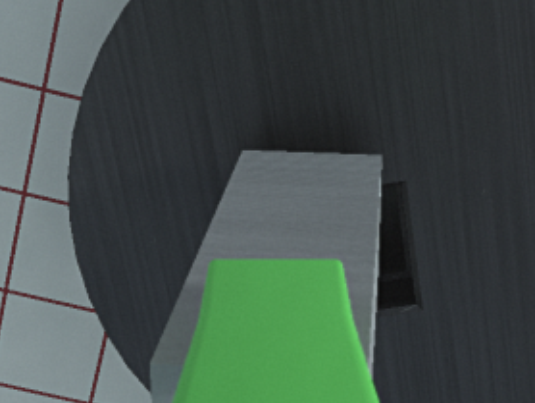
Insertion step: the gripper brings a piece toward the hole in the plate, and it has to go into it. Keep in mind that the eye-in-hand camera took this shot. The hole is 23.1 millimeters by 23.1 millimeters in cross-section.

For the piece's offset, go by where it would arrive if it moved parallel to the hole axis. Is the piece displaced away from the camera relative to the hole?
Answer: No
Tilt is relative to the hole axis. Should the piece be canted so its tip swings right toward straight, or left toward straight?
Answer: Left
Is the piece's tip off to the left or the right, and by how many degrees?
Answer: The right, 7°
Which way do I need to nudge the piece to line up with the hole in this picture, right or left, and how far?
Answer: Right, 5 mm
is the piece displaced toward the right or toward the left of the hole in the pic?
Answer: toward the left
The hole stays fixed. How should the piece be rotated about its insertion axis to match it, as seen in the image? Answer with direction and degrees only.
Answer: counterclockwise 9 degrees
